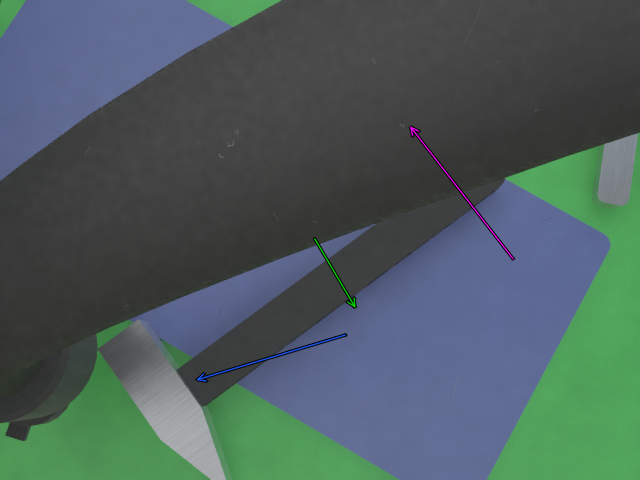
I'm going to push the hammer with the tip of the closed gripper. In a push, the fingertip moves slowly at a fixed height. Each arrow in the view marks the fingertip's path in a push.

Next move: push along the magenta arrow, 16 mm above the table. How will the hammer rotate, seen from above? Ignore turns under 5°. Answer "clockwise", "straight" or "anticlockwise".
anticlockwise
